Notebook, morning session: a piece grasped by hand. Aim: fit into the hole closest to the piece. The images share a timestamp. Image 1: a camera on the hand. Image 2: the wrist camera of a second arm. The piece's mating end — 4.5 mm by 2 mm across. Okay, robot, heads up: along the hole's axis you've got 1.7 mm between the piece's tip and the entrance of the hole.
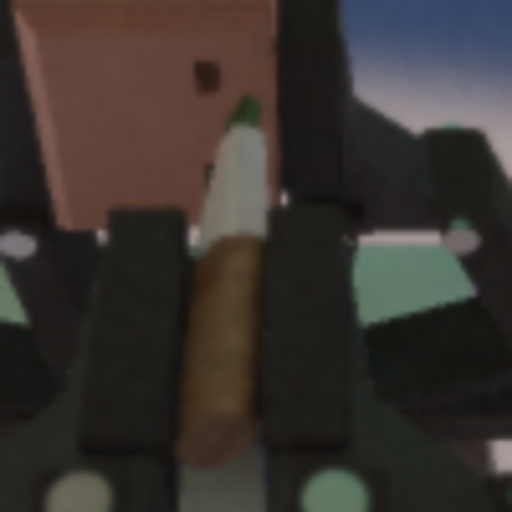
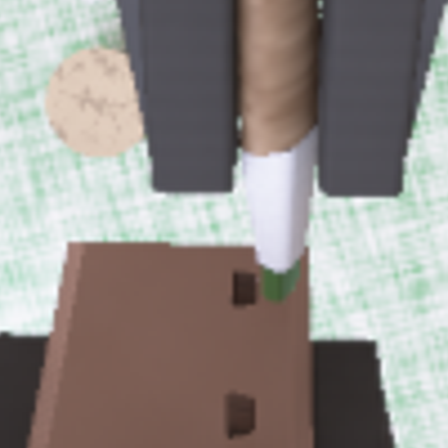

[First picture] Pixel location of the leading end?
[245, 104]
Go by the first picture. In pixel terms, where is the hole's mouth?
[208, 78]
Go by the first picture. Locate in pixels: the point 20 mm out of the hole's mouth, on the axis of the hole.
[196, 236]
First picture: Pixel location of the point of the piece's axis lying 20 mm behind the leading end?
[230, 262]
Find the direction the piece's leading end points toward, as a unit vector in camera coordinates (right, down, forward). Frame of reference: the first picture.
[0.03, -0.64, 0.77]
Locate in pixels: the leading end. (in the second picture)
[282, 292]
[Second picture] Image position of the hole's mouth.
[245, 288]
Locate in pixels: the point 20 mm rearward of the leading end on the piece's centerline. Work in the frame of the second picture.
[280, 126]
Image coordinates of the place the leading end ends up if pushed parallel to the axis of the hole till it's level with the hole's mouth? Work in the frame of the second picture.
[282, 304]
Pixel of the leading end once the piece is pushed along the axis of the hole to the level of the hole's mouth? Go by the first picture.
[245, 92]
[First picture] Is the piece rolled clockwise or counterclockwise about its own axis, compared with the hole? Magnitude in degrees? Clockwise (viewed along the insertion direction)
Hard to tell from this view: probably between 45° clockwise and 14° clockwise. A closer look or another angle would help.
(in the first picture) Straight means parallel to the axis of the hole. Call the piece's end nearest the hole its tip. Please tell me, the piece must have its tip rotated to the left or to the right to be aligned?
To the left.
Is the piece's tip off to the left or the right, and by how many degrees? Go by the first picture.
The right, 2°
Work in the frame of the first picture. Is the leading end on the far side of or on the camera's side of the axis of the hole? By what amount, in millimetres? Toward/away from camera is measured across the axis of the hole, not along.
2 mm to the far side
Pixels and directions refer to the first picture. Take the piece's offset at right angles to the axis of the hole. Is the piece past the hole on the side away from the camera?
Yes
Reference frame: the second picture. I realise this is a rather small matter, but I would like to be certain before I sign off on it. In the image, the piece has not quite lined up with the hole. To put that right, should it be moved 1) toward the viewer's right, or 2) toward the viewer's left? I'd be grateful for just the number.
2
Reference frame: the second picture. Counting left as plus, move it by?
4 mm
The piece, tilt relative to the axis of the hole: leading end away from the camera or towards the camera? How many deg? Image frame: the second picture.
2° towards
